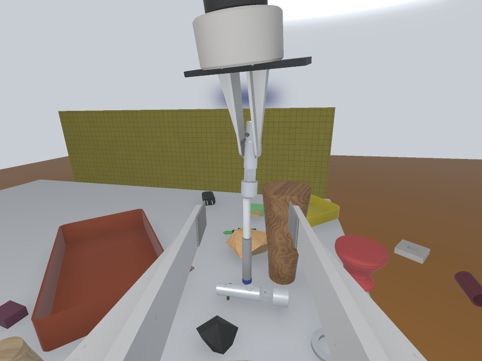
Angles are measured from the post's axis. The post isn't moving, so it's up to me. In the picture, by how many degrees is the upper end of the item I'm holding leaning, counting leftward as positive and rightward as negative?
-3°

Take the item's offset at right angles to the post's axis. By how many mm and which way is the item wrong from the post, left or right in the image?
2.8 mm right
